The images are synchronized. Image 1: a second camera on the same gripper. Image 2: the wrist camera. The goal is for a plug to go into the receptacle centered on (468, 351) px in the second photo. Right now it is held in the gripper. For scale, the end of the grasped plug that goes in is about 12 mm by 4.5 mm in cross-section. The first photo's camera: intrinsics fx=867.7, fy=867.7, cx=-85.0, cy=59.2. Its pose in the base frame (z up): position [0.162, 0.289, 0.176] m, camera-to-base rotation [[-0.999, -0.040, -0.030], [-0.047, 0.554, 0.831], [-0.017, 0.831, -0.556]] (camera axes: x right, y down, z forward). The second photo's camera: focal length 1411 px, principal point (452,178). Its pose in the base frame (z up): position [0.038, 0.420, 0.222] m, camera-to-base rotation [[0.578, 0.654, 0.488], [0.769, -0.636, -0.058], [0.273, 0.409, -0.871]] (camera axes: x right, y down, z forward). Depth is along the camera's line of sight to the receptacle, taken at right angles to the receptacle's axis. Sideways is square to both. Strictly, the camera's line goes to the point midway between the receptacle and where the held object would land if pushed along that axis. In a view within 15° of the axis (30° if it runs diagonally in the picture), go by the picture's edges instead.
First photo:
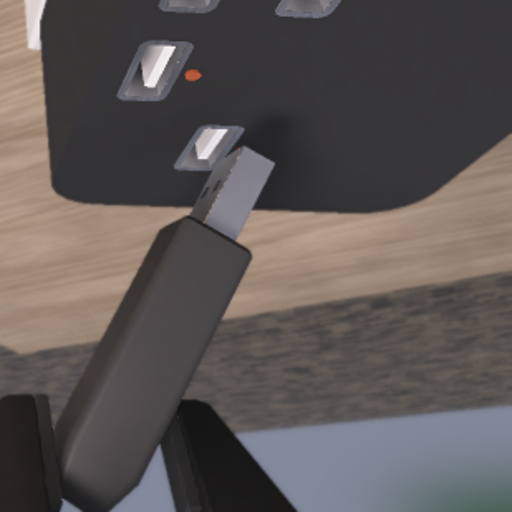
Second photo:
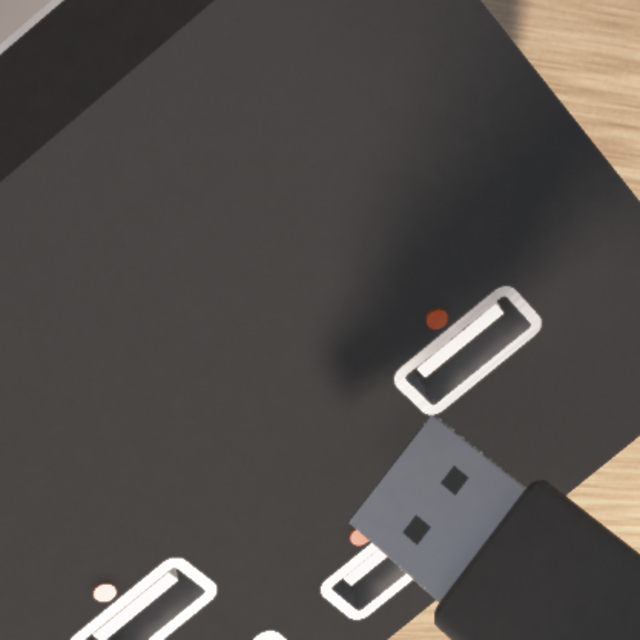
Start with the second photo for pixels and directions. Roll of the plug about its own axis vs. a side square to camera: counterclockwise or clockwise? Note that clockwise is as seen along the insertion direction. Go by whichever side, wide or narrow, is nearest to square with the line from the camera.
Counterclockwise
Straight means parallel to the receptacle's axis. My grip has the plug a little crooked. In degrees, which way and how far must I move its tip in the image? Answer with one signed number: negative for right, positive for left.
-24°
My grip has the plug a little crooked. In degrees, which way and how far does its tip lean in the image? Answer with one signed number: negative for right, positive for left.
24°
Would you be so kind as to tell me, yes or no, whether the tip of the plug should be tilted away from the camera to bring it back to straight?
Yes
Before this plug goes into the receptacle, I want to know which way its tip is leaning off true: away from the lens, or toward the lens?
Toward the lens
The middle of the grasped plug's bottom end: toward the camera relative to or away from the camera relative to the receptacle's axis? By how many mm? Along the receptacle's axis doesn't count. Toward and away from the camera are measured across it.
Away, 2.9 mm
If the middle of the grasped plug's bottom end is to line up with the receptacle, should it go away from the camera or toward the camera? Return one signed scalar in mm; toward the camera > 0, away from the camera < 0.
+2.9
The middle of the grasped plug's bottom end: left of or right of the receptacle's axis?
Left
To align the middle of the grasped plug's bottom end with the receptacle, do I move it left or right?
Right
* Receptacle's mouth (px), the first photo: (207,148)
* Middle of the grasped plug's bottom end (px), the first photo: (245,162)
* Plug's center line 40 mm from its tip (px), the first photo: (103,434)
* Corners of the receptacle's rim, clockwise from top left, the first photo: (205,128), (237,129), (209,167), (179,166)
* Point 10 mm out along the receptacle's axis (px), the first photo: (219,210)
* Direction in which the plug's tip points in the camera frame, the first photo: [0.53, -0.81, 0.24]
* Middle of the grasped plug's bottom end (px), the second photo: (397,471)
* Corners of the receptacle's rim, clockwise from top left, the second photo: (403,377), (504,294), (532,325), (432,406)
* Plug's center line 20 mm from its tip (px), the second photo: (568,615)
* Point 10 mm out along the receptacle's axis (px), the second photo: (500,409)
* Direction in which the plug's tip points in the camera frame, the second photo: [-0.73, -0.49, 0.48]
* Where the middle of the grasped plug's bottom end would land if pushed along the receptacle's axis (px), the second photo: (378,423)
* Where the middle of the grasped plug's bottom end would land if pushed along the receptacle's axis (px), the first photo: (234,112)
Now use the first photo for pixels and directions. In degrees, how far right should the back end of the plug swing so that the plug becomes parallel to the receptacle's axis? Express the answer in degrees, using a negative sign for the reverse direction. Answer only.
+35
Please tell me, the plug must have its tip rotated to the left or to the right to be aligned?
To the left.
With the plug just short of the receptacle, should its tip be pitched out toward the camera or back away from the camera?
Back away from the camera
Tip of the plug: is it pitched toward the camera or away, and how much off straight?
Toward, 3°
